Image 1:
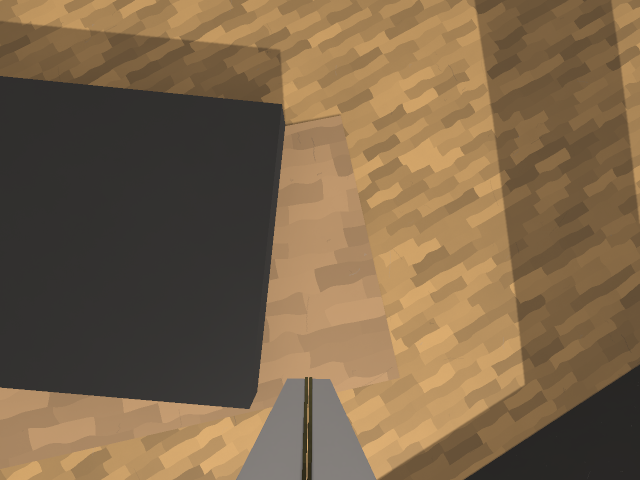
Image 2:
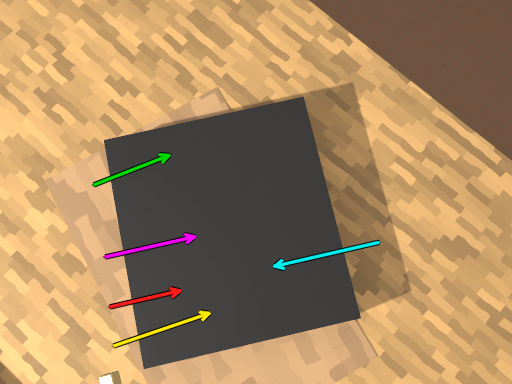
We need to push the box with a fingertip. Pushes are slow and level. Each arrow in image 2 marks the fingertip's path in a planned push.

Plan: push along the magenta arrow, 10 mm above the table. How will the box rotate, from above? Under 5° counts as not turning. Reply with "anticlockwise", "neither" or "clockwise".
neither
